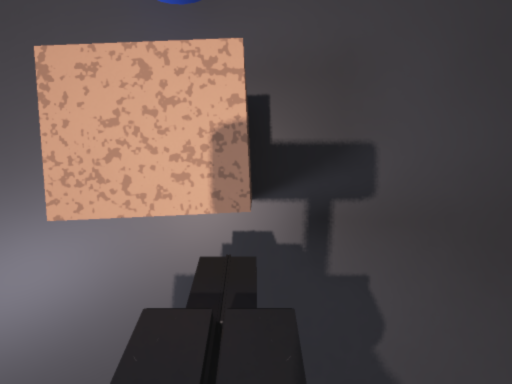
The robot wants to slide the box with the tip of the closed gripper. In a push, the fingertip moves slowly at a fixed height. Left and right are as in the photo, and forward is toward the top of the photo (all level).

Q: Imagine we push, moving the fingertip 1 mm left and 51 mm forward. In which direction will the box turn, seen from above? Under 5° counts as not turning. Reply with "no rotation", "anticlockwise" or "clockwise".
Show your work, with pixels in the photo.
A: The push goes from (229, 270) to (226, 148).
In the photo, it goes mostly up.
The center of mass is at (174, 145). Projected to the push's height, it's at (166, 141).
The push's line passes right of the center of mass.
Pushing up, right of the center of mass, turns it counterclockwise.
Answer: anticlockwise

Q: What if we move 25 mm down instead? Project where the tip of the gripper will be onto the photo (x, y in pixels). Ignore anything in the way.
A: (234, 252)

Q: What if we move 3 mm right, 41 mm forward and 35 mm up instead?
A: (228, 167)

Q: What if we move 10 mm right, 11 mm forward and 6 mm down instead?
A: (253, 240)

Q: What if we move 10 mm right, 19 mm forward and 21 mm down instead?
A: (252, 218)

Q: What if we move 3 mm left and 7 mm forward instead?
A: (221, 253)

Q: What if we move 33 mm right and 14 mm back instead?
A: (307, 302)

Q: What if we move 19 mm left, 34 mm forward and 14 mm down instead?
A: (192, 189)
